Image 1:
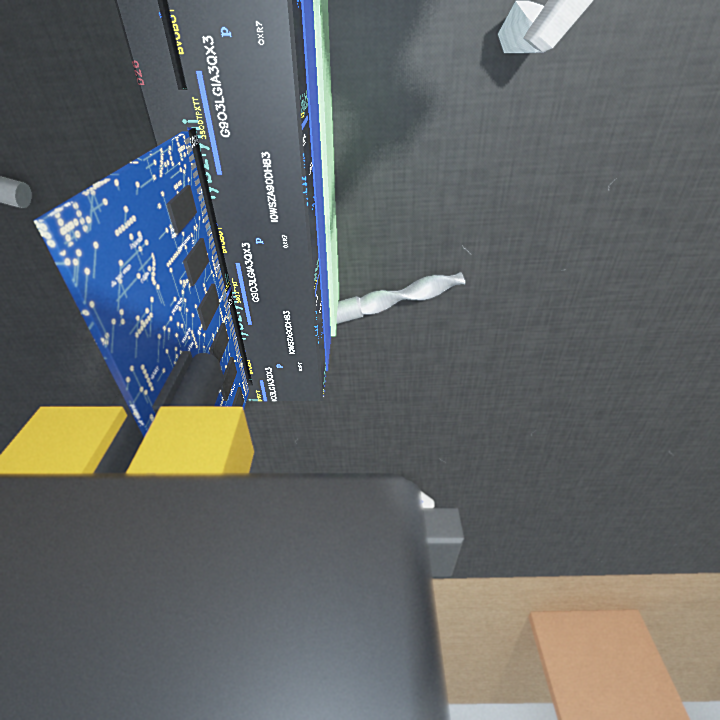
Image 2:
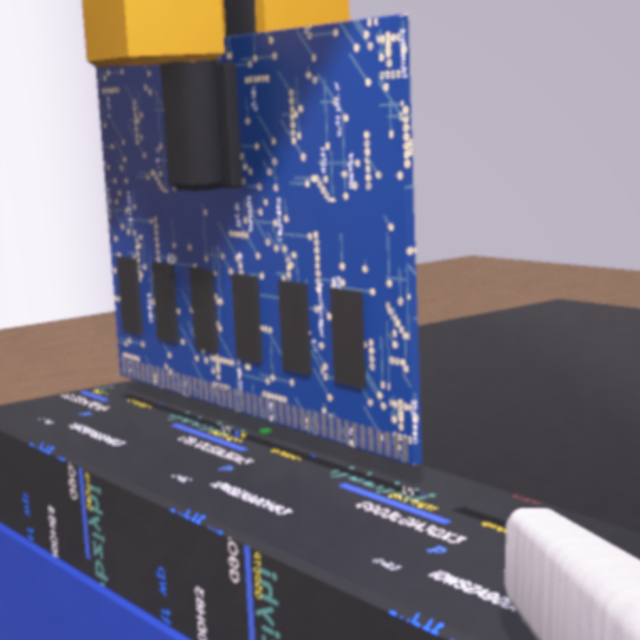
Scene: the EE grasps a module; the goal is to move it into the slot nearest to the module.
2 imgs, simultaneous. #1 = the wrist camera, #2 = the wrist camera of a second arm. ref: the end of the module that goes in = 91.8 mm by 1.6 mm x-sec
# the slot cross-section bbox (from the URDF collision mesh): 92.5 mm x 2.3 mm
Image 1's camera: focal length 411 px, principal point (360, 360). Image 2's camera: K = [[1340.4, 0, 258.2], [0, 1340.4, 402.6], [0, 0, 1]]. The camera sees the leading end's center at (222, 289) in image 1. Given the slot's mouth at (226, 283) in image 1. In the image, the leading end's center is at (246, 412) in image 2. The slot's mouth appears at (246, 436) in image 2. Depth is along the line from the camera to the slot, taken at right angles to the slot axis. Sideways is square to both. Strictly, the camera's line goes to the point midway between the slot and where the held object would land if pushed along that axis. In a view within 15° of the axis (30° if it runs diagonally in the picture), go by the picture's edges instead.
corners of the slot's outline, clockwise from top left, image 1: (188, 134), (197, 134), (252, 382), (246, 382)
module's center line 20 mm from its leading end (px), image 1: (205, 323)
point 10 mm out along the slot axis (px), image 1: (218, 298)
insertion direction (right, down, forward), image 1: [0.00, -0.63, 0.78]
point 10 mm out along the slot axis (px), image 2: (243, 379)
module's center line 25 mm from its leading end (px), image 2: (237, 267)
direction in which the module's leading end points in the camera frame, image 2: [0.06, 0.97, 0.22]
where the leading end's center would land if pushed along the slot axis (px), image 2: (247, 436)
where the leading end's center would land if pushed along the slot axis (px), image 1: (226, 283)
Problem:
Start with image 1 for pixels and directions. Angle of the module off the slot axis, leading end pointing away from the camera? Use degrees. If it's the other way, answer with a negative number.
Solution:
0
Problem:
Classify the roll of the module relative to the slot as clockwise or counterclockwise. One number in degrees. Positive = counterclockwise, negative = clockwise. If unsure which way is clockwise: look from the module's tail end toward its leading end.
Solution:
0
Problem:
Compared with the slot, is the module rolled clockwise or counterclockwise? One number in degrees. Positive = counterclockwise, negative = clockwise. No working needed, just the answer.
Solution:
0
